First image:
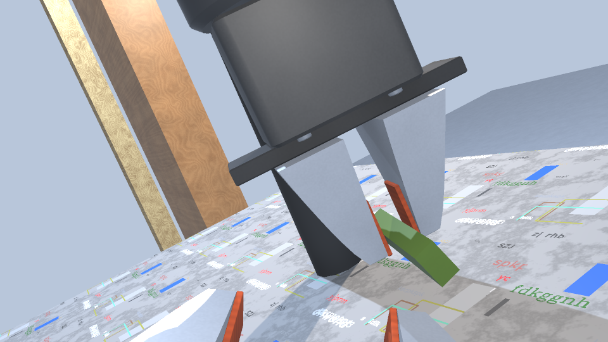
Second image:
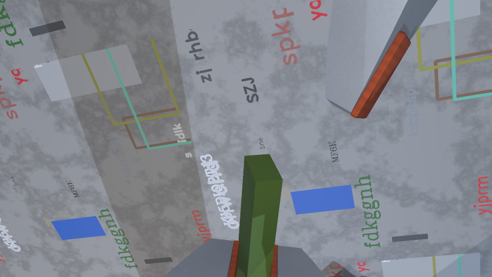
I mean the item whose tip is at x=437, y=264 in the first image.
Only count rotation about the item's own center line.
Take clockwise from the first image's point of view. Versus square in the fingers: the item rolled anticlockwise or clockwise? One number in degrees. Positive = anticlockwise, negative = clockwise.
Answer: 18.3

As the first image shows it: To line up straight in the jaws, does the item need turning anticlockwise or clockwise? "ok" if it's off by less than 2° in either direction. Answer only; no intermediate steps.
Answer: clockwise

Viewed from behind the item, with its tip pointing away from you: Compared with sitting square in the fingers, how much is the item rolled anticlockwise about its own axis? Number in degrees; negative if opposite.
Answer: -18.3

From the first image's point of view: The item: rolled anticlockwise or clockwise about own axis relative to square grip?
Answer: anticlockwise
